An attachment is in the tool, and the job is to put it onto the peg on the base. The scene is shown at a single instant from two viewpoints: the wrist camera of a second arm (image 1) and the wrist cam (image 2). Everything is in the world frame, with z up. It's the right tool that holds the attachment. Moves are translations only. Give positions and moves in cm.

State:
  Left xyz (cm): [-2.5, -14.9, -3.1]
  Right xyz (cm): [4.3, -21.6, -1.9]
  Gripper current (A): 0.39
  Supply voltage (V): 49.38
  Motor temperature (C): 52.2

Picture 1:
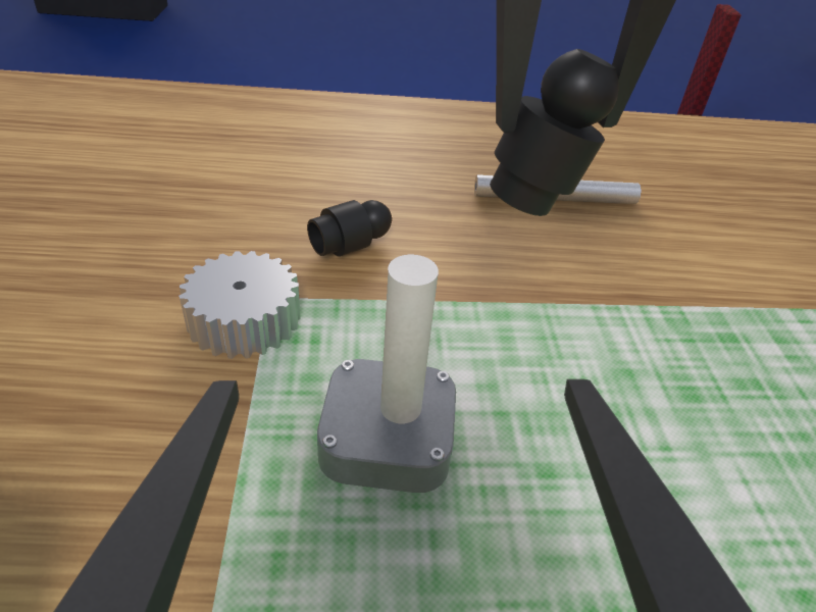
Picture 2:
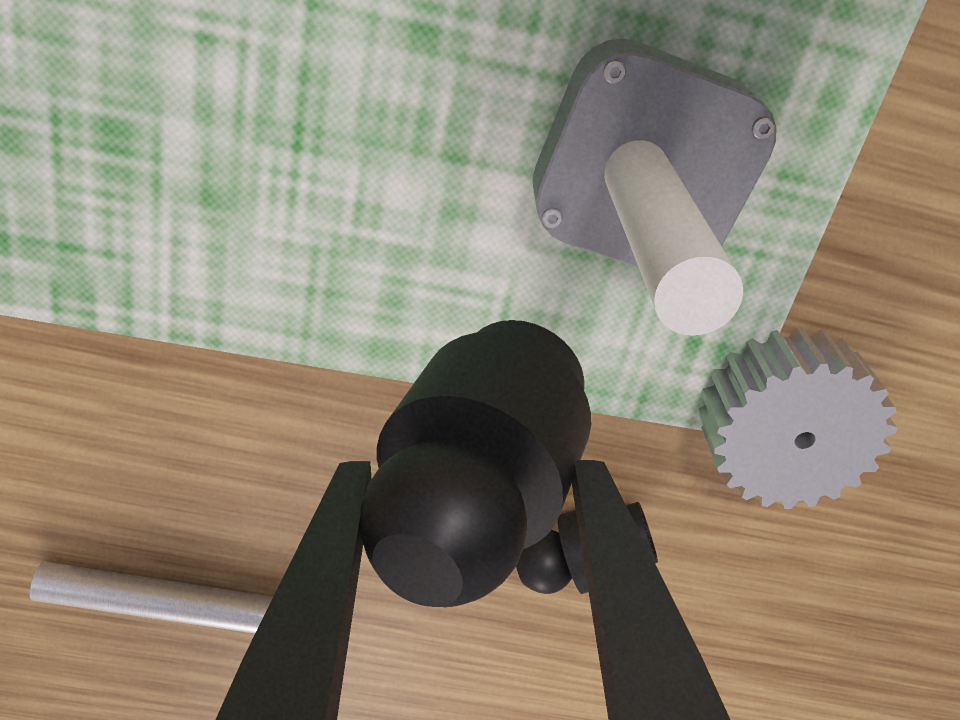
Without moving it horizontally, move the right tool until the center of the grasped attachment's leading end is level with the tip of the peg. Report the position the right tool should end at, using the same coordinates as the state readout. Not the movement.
[4.3, -21.6, -4.0]

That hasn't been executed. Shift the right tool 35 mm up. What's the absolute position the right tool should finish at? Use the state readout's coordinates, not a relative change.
[4.3, -21.6, 1.6]

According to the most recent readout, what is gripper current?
0.39 A
